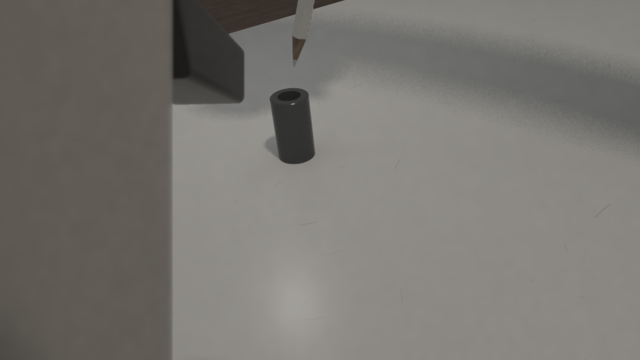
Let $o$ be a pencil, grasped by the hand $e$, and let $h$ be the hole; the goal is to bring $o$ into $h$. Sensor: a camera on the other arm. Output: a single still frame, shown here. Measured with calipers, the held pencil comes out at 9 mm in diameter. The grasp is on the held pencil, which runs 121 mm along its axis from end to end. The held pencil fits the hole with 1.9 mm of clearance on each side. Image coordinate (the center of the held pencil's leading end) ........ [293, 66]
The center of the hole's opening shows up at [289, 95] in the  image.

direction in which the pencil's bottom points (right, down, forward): [-0.20, 0.81, 0.55]

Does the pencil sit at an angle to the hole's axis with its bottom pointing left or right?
left
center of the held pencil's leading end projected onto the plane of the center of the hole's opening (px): [297, 92]
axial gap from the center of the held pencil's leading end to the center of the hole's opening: 1.55 cm
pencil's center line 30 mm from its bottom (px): [304, 11]

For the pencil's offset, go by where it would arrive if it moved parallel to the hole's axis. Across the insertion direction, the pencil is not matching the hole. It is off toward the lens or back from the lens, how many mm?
Back from the lens, 2.7 mm.

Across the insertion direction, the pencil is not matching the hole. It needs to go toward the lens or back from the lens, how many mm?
Toward the lens, 2.7 mm.
